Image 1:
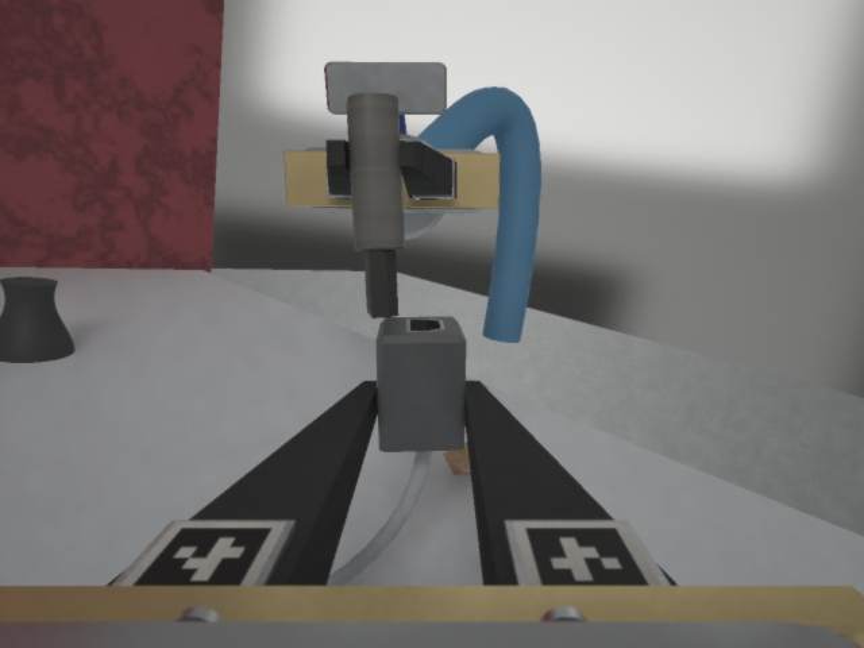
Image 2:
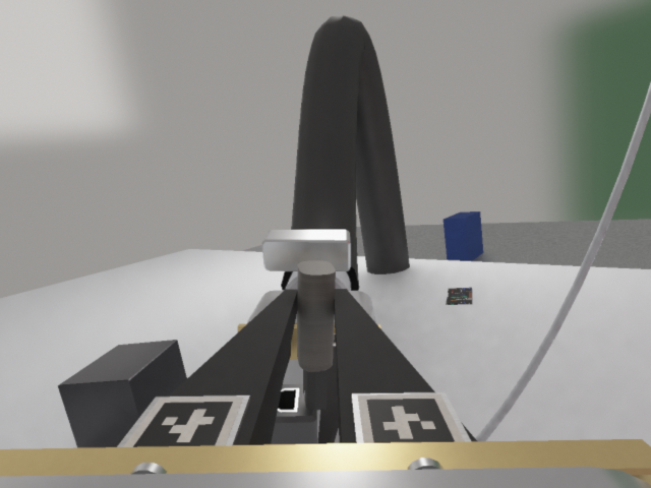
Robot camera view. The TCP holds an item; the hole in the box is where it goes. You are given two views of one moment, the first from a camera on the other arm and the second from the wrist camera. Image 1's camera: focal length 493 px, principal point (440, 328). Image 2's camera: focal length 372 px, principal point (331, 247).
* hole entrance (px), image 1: (425, 324)
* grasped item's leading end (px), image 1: (382, 314)
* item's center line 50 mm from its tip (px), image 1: (373, 128)
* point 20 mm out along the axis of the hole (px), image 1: (424, 252)
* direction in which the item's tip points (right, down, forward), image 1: [0.03, 0.99, 0.16]
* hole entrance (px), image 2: (285, 399)
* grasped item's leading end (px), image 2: (313, 399)
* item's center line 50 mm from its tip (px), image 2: (315, 283)
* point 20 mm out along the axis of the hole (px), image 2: (284, 355)
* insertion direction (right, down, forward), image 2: [0.00, 0.98, 0.19]
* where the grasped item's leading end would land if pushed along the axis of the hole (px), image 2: (313, 404)
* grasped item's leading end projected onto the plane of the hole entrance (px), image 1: (383, 322)
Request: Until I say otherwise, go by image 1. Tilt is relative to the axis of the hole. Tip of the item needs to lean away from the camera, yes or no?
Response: Yes
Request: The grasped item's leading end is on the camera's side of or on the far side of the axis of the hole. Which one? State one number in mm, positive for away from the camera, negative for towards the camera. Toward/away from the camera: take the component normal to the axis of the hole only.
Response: 3.9
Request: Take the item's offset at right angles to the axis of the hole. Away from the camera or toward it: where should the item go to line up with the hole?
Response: Toward it
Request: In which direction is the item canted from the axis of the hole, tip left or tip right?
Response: right
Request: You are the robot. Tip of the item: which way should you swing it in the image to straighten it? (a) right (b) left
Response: b
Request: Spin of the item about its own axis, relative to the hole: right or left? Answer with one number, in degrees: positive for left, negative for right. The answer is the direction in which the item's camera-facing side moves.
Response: -10
